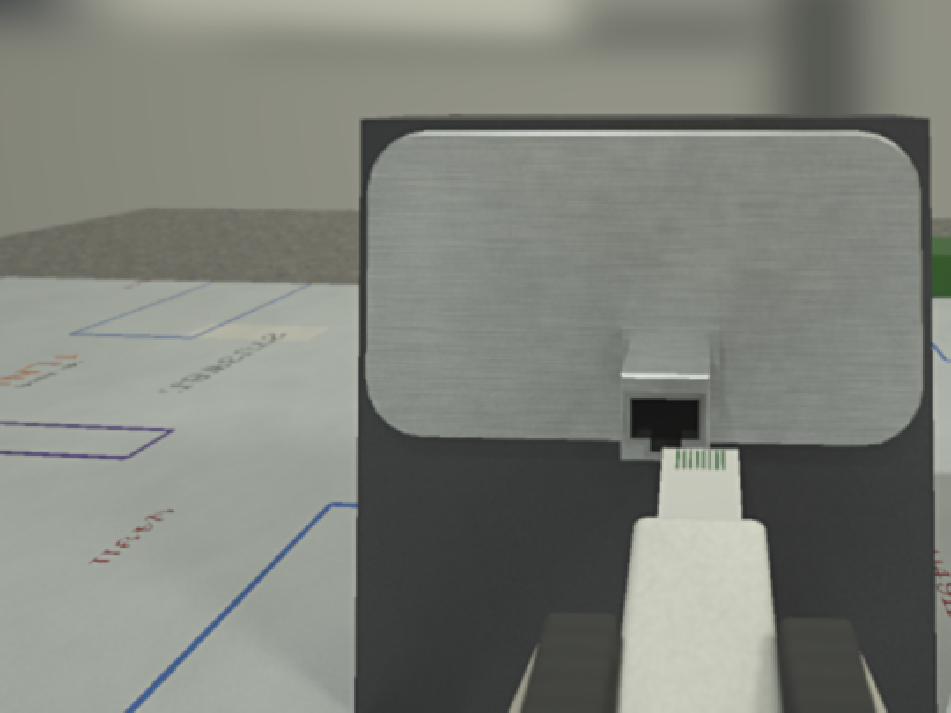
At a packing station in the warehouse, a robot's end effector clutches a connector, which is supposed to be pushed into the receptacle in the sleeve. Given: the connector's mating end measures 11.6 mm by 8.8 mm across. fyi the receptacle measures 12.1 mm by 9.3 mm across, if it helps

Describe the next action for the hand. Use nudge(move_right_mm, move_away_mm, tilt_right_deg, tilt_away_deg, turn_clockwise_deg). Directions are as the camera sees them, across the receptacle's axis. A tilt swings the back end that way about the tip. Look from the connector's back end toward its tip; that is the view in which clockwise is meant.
nudge(-6.3, -1.8, -1, -15, 0)

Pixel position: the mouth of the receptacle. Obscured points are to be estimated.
(665, 418)

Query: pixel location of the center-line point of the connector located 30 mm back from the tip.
(698, 689)

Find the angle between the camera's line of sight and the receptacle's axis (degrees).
27°

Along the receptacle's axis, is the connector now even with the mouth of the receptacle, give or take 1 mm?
No

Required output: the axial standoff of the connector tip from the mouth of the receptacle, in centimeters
0.98 cm

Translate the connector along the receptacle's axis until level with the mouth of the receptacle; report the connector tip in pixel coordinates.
(700, 432)

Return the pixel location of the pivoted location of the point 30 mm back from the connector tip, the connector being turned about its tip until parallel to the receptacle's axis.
(699, 624)
